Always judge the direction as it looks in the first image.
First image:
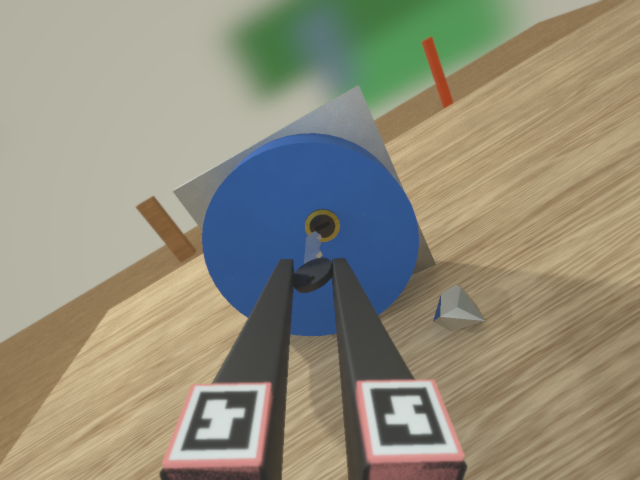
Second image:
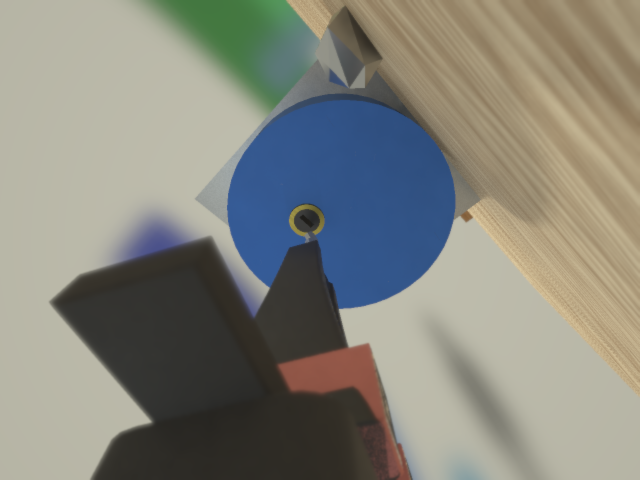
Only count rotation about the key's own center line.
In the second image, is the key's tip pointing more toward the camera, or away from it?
away
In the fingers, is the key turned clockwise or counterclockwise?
counterclockwise
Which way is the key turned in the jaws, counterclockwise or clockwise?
counterclockwise
